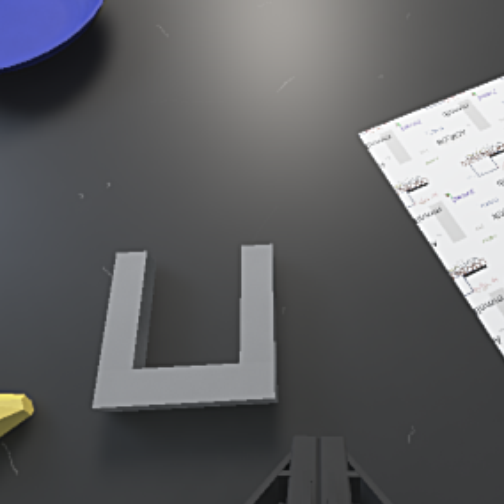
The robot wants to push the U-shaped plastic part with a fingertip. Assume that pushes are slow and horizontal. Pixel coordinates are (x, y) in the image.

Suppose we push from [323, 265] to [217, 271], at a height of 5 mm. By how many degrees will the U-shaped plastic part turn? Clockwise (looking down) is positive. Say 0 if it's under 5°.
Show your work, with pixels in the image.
In the image, it goes mostly left.
The center of mass is at [192, 339].
The push's line passes above the center of mass.
Pushing left, above the center of mass, turns it counterclockwise.
Answer: -25
